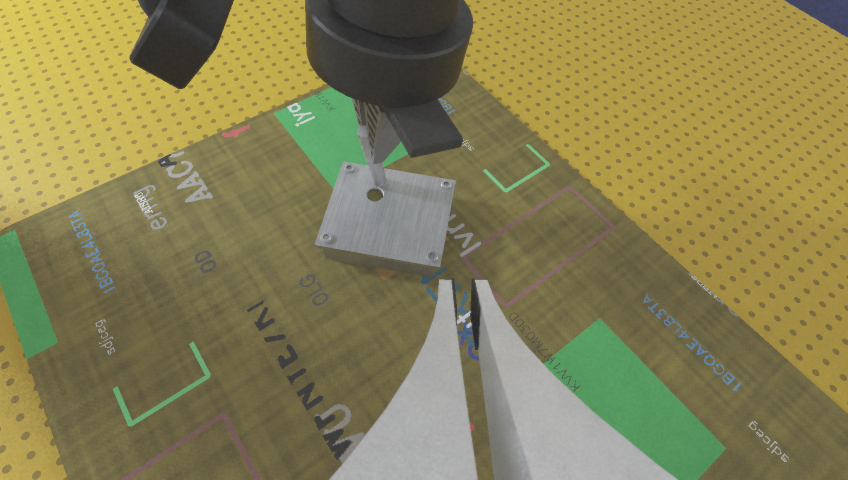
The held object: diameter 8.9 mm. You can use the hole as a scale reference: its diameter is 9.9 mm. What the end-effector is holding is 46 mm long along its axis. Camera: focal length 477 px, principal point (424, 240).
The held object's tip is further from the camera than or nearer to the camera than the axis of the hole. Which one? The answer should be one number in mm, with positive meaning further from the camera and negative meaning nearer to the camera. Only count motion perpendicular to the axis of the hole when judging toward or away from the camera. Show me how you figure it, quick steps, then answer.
Bottom at (379, 180), hole at (375, 194)
Gap along the axis ≈ 3.5 mm
Pushed straight in, it lands at (379, 183)
Its miss has a component of 10.4 px further from the camera
Scale that way ≈ 1.29 px/mm
Offset = 10.4 / 1.29 = 8.1 mm
Answer: +8.1

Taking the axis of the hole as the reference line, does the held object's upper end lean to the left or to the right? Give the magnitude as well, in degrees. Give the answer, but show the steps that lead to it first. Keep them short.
Bottom at (379, 180)
30 mm back along its center line: (370, 149)
If it were straight, that would be at (377, 147)
The difference has a component of 7.2 px to the left
At about 1.77 px/mm, that's 7.2 / 1.77 = 4.1 mm
Its upper end leans asin(4.1 / 30) = 8° that way, so its bottom points to the right
Answer: 8° left
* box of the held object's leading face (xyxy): [372, 174, 386, 186]
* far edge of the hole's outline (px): (374, 187)
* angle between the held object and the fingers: 16°
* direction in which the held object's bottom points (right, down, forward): [0.09, 0.46, 0.88]
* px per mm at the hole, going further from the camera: 1.3
